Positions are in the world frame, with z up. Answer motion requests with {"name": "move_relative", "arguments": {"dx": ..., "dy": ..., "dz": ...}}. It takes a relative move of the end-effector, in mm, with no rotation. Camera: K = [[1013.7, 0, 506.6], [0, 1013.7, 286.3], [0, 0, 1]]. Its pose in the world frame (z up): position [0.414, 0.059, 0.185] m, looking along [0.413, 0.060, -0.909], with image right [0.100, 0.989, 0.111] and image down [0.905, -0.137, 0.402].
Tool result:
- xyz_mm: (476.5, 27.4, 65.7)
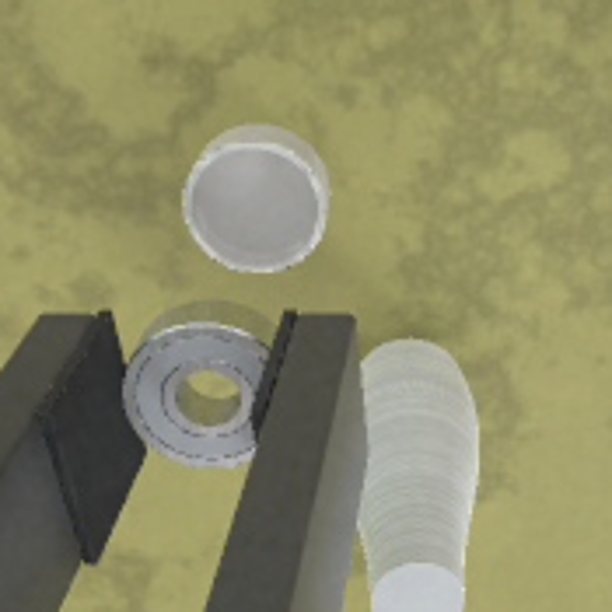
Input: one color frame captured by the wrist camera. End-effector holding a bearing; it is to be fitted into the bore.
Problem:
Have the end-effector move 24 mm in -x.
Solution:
{"name": "move_relative", "arguments": {"dx": -24.0, "dy": 0.0, "dz": 0.0}}
